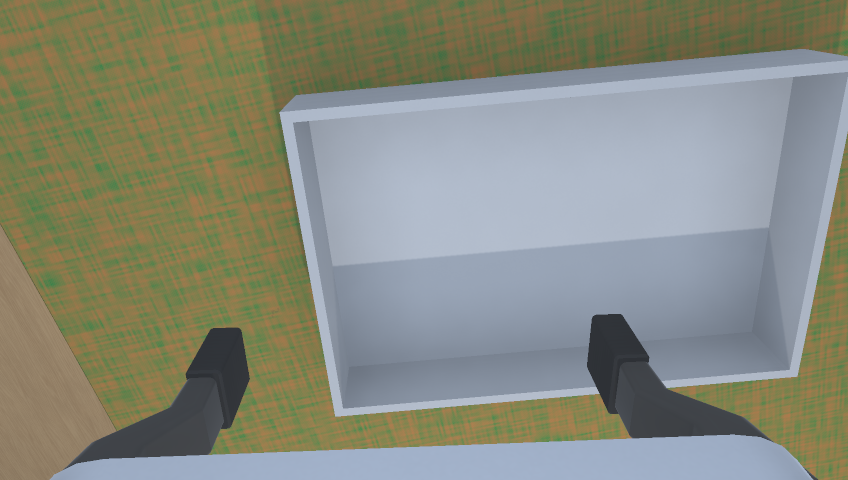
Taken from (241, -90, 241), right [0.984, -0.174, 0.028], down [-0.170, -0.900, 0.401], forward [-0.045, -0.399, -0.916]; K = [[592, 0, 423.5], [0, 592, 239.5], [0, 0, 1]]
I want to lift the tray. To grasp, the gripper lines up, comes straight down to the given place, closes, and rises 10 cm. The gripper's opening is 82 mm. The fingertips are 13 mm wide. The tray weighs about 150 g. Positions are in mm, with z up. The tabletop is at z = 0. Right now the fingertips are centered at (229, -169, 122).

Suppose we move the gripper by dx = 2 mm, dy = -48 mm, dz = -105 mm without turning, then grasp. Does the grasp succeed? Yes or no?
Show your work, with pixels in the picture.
Open fingertips: (343, 304) and (532, 297)
Their height above the table: 17 mm
Way in: a finger hits the tray at (322, 308).
Answer: No

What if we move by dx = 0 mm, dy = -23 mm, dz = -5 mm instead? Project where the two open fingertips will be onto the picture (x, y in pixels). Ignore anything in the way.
(276, 416) and (588, 404)

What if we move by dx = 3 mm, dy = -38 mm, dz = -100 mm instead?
(338, 290) and (533, 283)

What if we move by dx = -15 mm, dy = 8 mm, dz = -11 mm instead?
(191, 310) and (516, 299)

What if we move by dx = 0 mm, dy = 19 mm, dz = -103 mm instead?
(298, 160) and (510, 153)

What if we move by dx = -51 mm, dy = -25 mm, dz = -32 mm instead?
(136, 388) and (402, 378)

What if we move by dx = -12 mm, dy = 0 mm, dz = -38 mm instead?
(237, 287) and (512, 277)

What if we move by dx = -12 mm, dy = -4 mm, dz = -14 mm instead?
(218, 341) and (528, 330)

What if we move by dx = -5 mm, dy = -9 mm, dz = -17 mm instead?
(252, 348) and (553, 337)
